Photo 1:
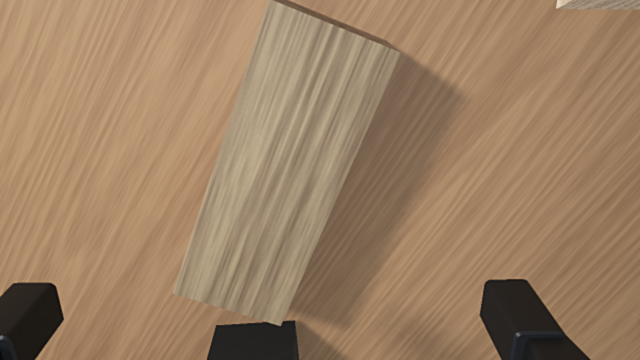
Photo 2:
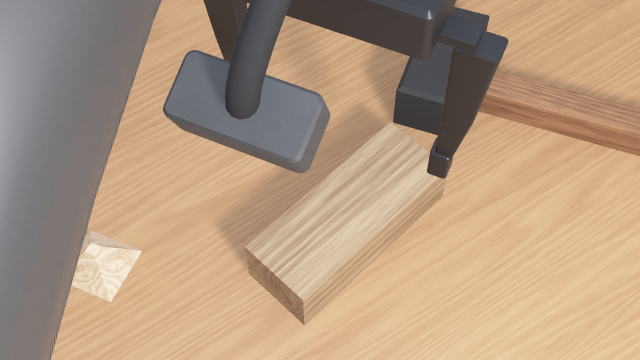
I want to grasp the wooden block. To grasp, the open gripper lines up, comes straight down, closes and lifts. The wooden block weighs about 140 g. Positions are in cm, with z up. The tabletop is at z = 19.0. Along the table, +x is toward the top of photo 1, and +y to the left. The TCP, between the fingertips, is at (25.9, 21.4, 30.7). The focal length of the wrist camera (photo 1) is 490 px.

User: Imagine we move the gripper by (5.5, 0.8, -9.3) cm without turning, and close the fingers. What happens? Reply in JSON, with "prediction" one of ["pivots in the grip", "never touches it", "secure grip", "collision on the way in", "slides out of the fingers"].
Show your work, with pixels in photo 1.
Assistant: Open fingertips: (129, 27) and (401, 27)
Their height above the table: 2.4 cm
Way in: clear.
The fingers overlap it by 1.2 cm from their tips.
They meet a corner or a slope.
That's too steep for friction to hold.
Answer: {"prediction": "slides out of the fingers"}
